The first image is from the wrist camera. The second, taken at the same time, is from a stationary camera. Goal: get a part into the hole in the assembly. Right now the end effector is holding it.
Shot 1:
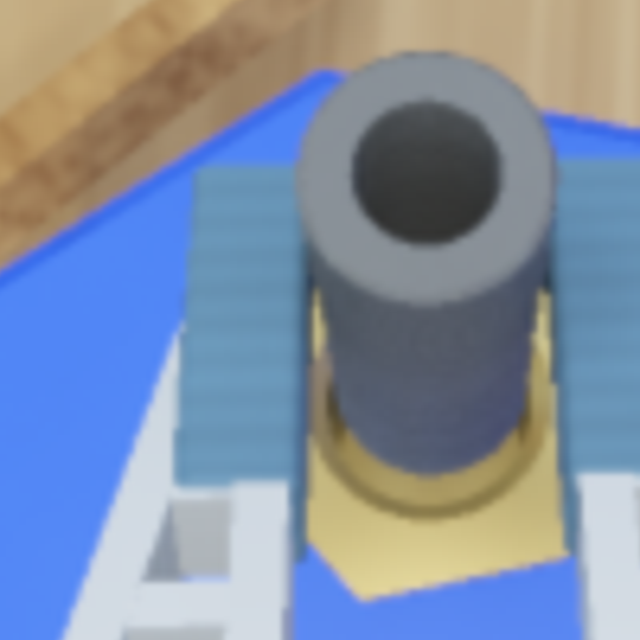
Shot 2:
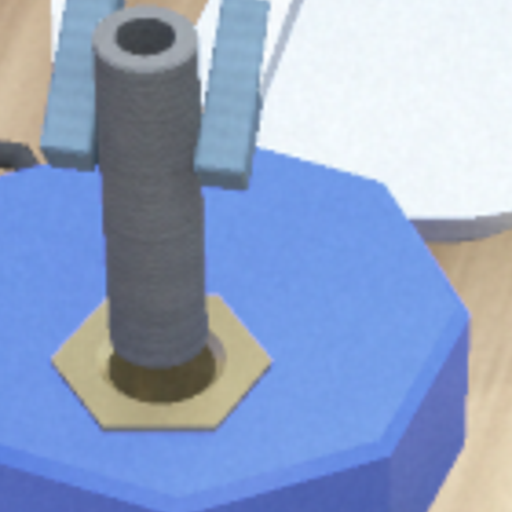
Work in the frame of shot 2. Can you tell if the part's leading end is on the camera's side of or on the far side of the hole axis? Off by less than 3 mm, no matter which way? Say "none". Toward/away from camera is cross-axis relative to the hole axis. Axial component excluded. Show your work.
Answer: Tip at (158, 334), hole at (161, 359)
Gap along the axis ≈ 5.1 mm
Pushed straight in, it lands at (159, 360)
Its miss has a component of 1.0 px towards the camera
Scale that way ≈ 4.74 px/mm
Offset = 1.0 / 4.74 = 0.2 mm
So: none
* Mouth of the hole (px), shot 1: (429, 399)
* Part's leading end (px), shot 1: (431, 381)
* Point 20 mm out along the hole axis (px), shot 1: (427, 338)
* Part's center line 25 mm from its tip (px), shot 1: (429, 300)
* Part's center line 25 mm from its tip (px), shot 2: (152, 200)
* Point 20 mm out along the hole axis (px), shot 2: (156, 254)
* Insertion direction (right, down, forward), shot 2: [-0.06, 0.66, 0.75]
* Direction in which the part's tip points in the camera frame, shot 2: [-0.06, 0.66, 0.75]
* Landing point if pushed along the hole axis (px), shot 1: (431, 396)
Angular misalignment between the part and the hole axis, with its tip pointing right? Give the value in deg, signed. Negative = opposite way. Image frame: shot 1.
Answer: 0
